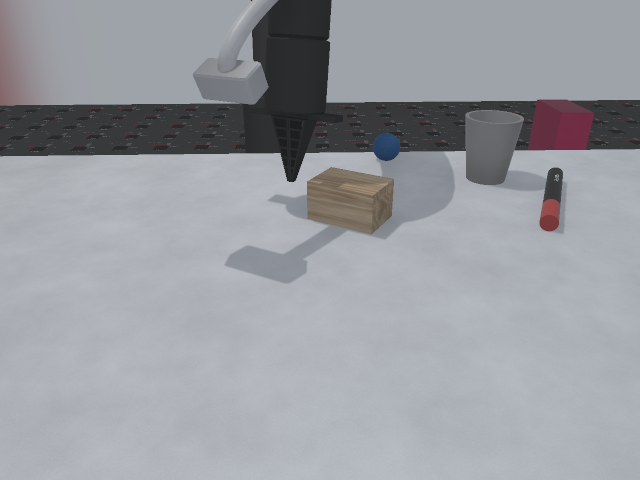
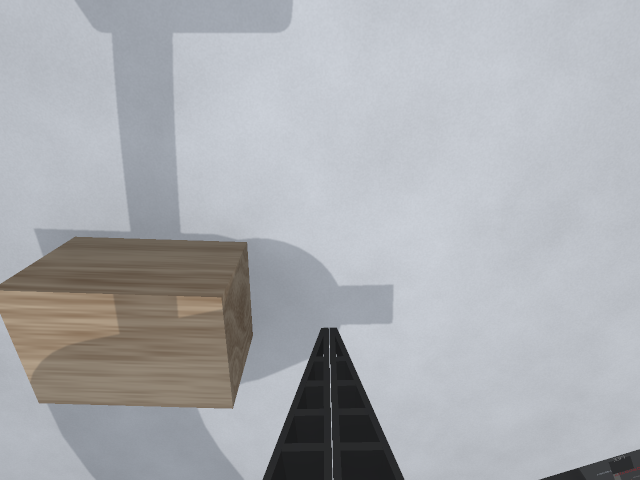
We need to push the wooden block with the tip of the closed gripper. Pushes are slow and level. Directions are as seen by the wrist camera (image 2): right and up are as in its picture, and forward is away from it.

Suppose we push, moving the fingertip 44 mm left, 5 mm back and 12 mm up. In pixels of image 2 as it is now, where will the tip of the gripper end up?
[200, 302]

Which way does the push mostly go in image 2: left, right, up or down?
left

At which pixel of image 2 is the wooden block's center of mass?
[149, 317]

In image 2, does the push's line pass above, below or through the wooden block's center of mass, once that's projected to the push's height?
Above it

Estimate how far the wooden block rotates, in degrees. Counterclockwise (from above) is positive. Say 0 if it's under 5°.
7

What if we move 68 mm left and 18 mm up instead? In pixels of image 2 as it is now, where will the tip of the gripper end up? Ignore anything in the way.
[137, 284]

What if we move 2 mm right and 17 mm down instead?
[336, 383]

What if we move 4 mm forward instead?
[328, 331]
